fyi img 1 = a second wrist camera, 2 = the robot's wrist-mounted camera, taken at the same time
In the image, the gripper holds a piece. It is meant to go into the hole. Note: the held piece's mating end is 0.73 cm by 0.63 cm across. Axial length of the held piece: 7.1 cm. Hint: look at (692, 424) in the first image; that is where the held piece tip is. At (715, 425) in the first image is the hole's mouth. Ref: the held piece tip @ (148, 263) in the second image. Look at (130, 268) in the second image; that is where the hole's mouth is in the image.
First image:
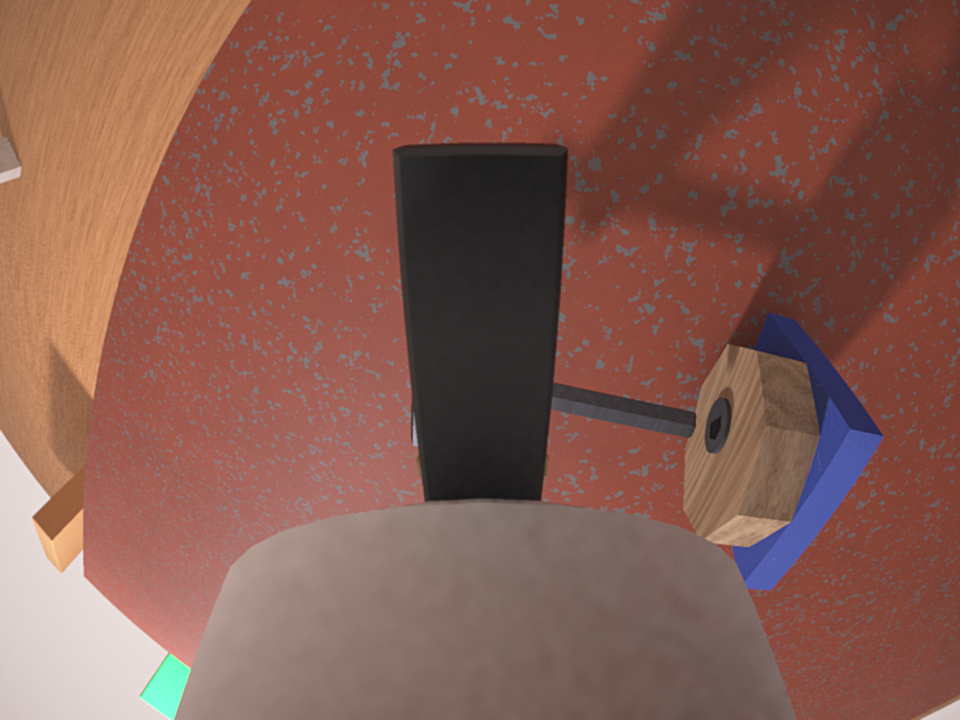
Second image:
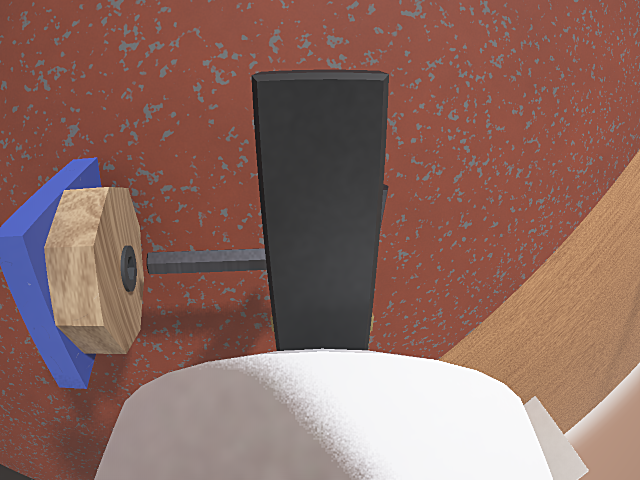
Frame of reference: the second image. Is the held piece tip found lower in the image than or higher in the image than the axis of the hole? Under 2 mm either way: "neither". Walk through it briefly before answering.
Leading end at (148, 263), hole at (130, 268)
Gap along the axis ≈ 5.8 mm
Pushed straight in, it lands at (130, 263)
Its miss has a component of 4.7 px up in the image
Scale that way ≈ 3.35 px/mm
Offset = 4.7 / 3.35 = 1.4 mm
So: neither
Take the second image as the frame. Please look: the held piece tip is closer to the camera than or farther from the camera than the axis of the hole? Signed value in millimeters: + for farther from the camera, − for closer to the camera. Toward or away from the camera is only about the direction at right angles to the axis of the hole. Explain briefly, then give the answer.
The second image: leading end at (148, 263), hole at (130, 268)
The first image: leading end at (692, 424), hole at (715, 425)
Let g be the gap along the axis, d the offset away from the second image's camera, and s the offset downward in the second image
s ≈ -1.4 mm
In the second image it looks 5.5 mm out along the axis: 0.96 g + 0.28 d = 5.5
In the first image it looks 1.0 mm across the axis (down is positive): -0.92 d - 0.4 s = 1.0
Solving: g = 5.9 mm, d = -0.5 mm
So: -0.5
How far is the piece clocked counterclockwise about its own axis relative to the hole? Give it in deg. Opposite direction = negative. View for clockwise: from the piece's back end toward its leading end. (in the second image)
0
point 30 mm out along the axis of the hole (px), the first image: (600, 402)
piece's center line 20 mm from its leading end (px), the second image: (213, 260)
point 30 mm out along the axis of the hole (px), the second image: (227, 264)
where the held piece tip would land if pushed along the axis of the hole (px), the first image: (713, 429)
